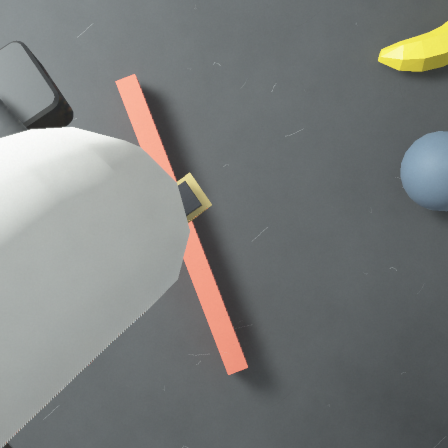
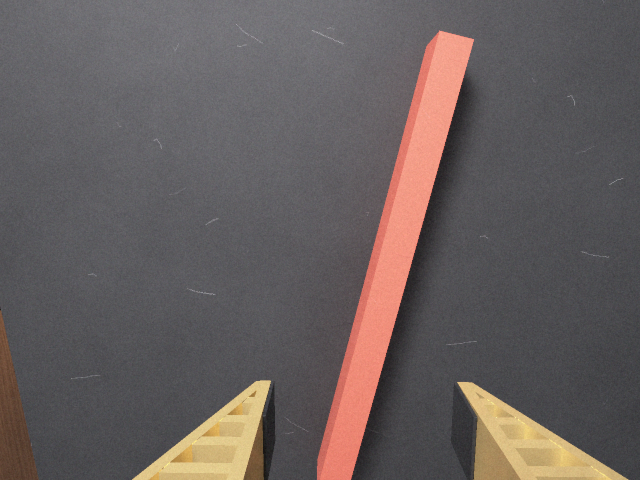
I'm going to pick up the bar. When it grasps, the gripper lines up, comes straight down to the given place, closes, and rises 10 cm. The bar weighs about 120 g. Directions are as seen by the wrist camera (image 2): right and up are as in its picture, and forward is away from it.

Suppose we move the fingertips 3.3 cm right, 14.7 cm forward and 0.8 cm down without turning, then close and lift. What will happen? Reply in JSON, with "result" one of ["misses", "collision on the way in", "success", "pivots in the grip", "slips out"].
{"result": "collision on the way in"}
